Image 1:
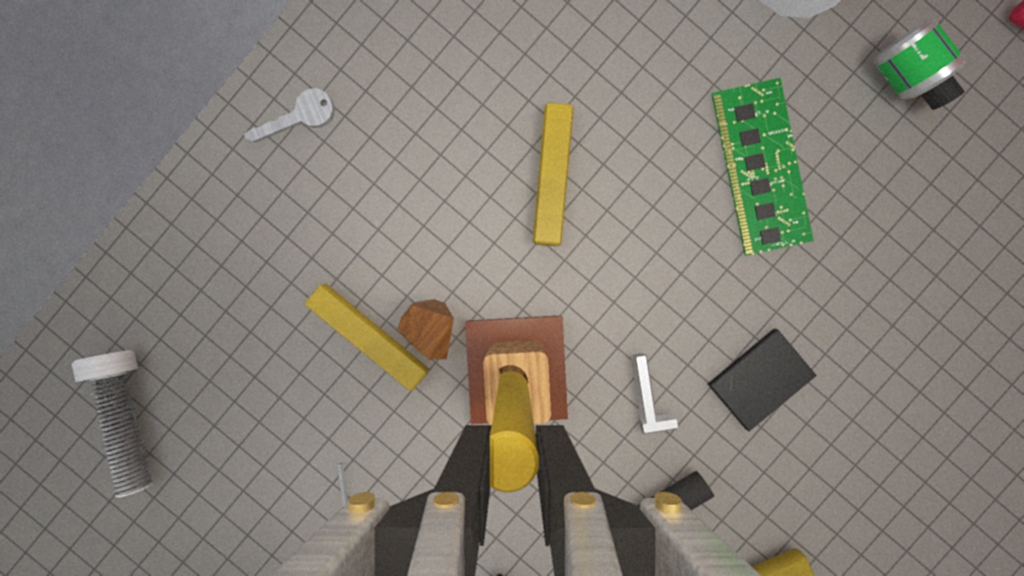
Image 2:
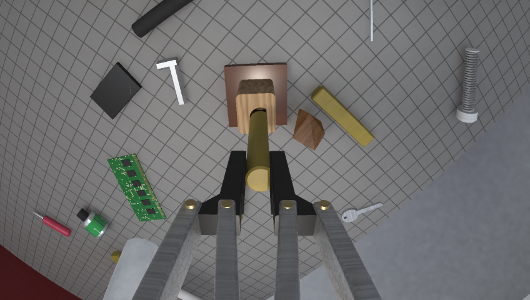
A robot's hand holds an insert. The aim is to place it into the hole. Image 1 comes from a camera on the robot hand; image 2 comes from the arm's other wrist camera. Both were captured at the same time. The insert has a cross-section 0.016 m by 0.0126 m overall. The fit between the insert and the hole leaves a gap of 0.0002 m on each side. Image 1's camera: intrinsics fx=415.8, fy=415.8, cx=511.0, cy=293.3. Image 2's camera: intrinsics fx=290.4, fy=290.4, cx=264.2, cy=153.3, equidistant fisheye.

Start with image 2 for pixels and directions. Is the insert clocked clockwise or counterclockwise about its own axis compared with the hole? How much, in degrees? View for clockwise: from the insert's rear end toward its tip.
3° clockwise
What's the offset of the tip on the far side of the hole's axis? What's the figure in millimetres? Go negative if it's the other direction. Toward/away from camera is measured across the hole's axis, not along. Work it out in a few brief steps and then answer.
Image 2: tip at (260, 120), hole at (260, 117)
Image 1: tip at (510, 388), hole at (510, 382)
Let g be the gap along the axis, d the offset away from image 2's camera, and s the offset to the right in image 2
s ≈ -0.1 mm
In image 2 it looks 2.2 mm out along the axis: 0.39 g + 0.92 d = 2.2
In image 1 it looks 2.6 mm out along the axis: 0.23 g - 0.97 d + 0.06 s = 2.6
Solving: g = 7.7 mm, d = -0.9 mm
=> -0.9
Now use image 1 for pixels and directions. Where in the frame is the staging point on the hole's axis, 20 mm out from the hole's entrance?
(509, 394)
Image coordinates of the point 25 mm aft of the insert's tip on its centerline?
(509, 405)
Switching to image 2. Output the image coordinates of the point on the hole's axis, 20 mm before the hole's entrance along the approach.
(260, 128)
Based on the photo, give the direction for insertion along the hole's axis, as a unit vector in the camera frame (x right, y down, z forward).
[-0.02, -0.50, 0.86]
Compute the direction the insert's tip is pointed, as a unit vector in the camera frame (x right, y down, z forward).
[-0.02, -0.50, 0.86]
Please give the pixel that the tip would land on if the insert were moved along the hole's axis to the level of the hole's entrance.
(260, 116)
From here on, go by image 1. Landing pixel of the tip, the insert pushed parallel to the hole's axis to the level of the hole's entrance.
(510, 384)
